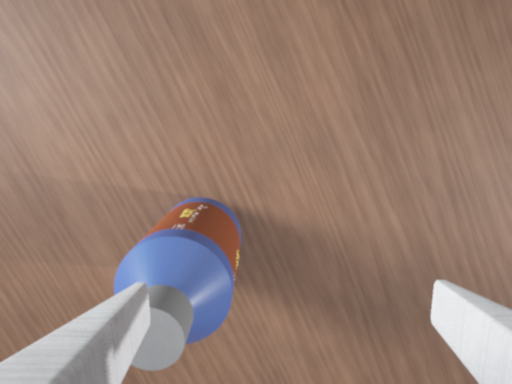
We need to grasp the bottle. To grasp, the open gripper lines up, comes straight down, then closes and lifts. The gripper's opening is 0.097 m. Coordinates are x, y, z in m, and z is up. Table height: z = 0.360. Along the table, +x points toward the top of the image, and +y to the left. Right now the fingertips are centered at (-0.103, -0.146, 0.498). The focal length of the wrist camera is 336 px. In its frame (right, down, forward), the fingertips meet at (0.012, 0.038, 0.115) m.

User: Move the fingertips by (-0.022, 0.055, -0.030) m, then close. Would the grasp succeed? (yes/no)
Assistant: yes
